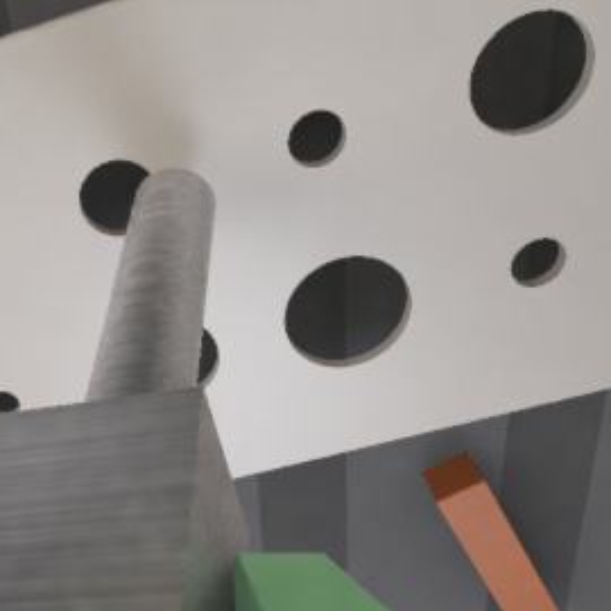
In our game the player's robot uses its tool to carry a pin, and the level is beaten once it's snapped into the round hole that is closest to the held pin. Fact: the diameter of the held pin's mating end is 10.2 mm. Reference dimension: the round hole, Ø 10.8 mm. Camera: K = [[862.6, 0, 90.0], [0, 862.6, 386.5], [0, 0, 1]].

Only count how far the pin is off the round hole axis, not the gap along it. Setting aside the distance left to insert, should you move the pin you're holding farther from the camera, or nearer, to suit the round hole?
Farther
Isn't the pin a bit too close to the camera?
Yes
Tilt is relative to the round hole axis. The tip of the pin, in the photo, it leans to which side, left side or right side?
right
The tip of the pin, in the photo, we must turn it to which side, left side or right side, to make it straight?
left
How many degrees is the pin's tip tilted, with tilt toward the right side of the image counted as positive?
11°
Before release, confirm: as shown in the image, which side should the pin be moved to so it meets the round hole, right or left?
Left
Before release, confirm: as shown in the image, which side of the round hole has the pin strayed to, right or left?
Right
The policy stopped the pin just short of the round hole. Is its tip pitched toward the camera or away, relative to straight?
Its tip is pitched toward the camera.
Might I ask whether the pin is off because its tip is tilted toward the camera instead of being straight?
Yes
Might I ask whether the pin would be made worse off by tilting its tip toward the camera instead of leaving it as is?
Yes
